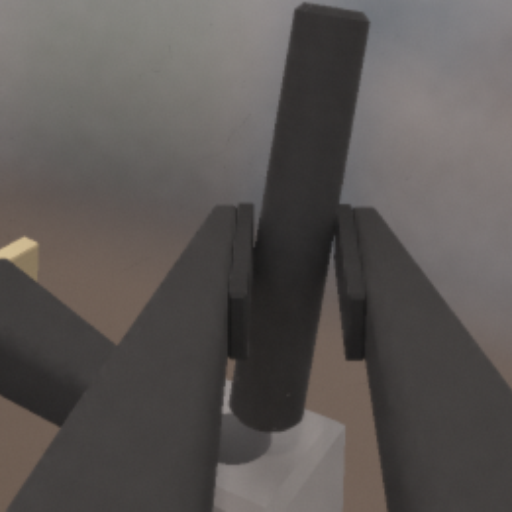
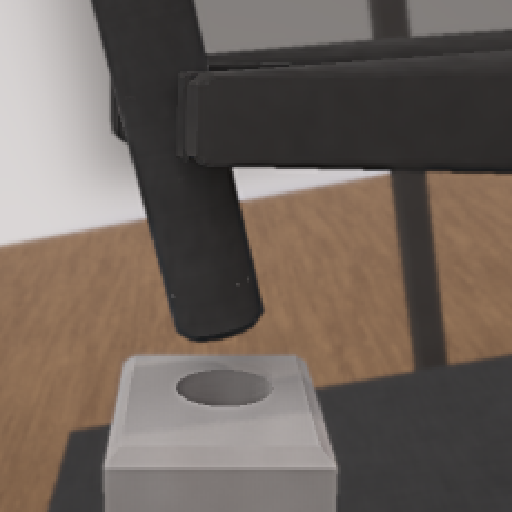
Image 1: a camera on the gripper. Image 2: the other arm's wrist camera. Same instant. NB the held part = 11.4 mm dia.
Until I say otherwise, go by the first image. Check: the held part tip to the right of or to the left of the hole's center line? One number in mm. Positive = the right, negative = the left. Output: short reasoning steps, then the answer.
Leading end at (264, 416), hole at (234, 437)
Gap along the axis ≈ 5.6 mm
Pushed straight in, it lands at (264, 448)
Its miss has a component of 29.8 px to the right
Scale that way ≈ 6.55 px/mm
Offset = 29.8 / 6.55 = 4.5 mm
Answer: +4.5
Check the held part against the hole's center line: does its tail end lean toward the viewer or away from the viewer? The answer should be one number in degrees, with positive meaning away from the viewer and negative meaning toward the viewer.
+10
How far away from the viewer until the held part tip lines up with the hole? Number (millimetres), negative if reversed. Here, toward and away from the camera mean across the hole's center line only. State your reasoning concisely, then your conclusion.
The first image: leading end at (264, 416), hole at (234, 437)
The second image: leading end at (221, 329), hole at (224, 387)
Let g be the gap along the axis, d the offset away from the first image's camera, and s the offset to the right in the first image
s ≈ 4.5 mm
In the first image it looks 2.7 mm out along the axis: 0.78 g + 0.63 d - 0.01 s = 2.7
In the second image it looks 7.1 mm out along the axis: 0.92 g - 0.21 d + 0.32 s = 7.1
Solving: g = 5.6 mm, d = -2.5 mm
Answer: +2.5
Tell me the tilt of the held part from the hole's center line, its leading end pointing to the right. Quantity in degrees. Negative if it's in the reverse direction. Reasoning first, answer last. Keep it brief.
Leading end at (264, 416)
50 mm back along its center line: (319, 88)
If it were straight, that would be at (267, 98)
The difference has a component of 55.7 px to the right
At about 7.01 px/mm, that's 55.7 / 7.01 = 7.9 mm
Its tail end leans asin(7.9 / 50) = 9° that way, so its leading end points to the left
Answer: -9
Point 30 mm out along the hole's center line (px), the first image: (234, 259)
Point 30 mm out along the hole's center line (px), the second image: (226, 136)
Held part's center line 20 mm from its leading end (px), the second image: (183, 171)
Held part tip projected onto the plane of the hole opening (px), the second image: (221, 371)
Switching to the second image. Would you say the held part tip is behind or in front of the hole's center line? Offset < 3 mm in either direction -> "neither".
Behind
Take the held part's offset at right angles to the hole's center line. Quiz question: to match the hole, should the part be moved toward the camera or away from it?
Toward it
